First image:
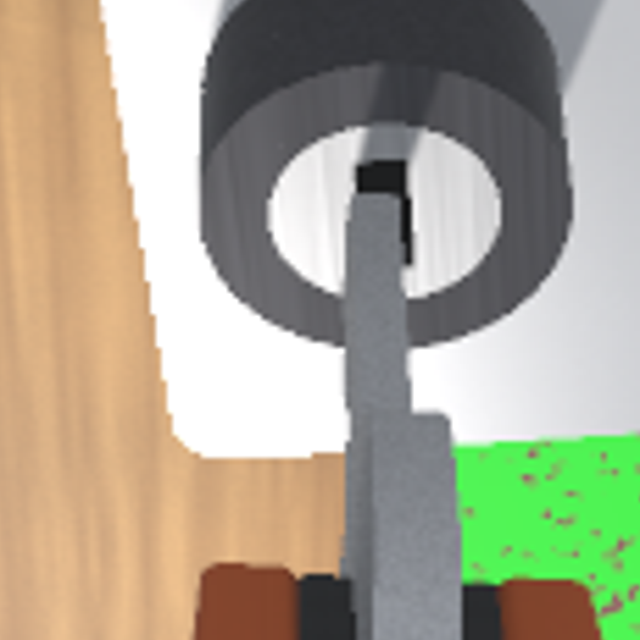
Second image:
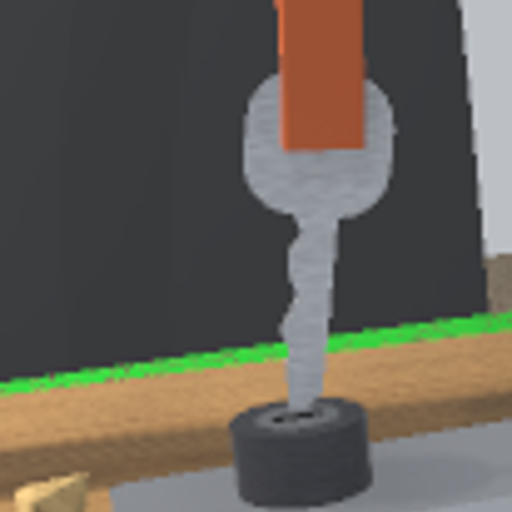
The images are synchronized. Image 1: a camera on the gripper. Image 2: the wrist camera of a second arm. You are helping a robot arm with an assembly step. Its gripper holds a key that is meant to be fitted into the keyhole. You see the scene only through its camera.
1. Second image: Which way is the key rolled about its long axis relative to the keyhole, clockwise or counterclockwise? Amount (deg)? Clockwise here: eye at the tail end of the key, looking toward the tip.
Clockwise, 10.1 degrees
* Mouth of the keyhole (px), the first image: (384, 215)
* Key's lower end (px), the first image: (368, 228)
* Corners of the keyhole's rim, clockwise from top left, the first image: (352, 162), (407, 158), (415, 266), (363, 269)
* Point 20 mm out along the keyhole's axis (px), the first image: (393, 447)
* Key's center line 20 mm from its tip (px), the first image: (375, 408)
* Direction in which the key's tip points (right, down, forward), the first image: [0.00, -0.54, 0.84]
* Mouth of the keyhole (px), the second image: (297, 416)
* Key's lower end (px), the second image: (296, 407)
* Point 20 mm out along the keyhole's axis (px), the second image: (284, 298)
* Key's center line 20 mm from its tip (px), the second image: (306, 288)
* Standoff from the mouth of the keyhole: 1 mm
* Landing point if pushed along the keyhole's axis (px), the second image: (297, 414)
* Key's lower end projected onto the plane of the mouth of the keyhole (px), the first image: (367, 214)
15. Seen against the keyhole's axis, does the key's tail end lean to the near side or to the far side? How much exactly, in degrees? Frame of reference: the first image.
Near side, 11.0 degrees
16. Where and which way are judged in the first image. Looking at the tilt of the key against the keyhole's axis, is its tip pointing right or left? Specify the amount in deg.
Left, 0.3 degrees
